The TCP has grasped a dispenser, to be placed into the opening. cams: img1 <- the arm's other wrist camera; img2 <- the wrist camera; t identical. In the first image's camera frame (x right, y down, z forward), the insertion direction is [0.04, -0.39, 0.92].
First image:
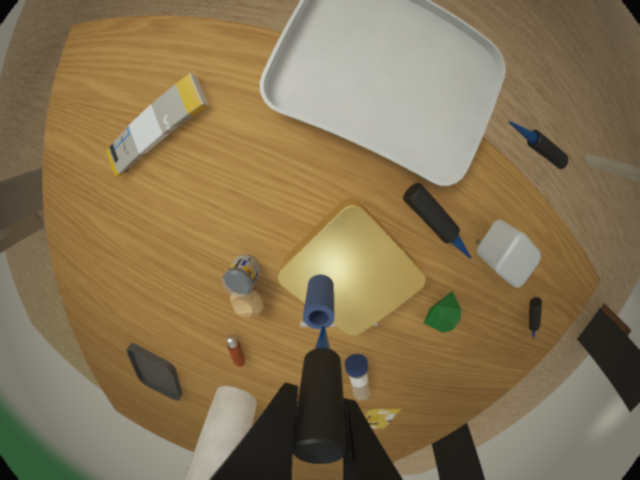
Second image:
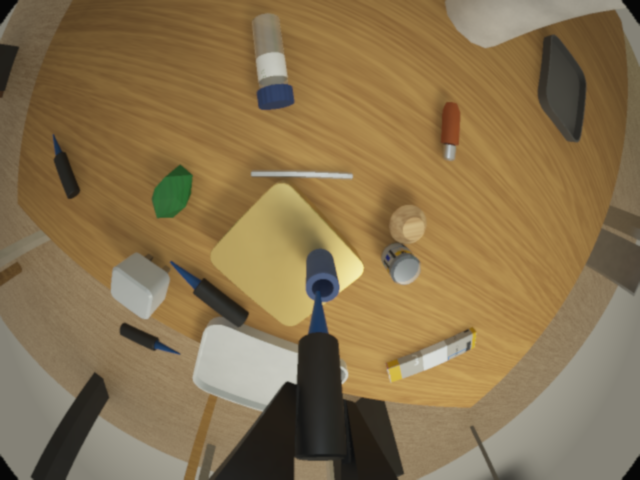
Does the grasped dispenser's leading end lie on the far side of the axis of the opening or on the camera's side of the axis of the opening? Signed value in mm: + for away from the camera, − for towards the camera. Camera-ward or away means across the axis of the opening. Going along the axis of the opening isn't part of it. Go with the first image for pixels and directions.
1.5
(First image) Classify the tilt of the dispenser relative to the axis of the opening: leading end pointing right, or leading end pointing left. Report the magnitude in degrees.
0°
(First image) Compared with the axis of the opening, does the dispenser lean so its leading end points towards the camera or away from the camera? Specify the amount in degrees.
13° away
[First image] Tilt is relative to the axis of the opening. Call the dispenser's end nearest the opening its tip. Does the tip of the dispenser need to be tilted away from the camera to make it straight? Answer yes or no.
no
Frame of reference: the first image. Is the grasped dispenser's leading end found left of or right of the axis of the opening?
right
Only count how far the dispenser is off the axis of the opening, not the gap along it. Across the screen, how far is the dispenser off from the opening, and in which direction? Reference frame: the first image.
3.3 mm to the right
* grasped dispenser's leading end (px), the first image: (323, 327)
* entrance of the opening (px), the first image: (318, 318)
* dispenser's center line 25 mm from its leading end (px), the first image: (322, 351)
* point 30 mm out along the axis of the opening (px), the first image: (316, 353)
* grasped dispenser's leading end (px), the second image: (317, 292)
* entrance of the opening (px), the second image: (322, 288)
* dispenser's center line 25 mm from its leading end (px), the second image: (318, 327)
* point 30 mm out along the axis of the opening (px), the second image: (326, 320)
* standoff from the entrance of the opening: 7.0 mm
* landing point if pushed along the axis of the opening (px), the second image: (317, 285)
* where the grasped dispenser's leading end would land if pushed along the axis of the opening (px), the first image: (323, 319)
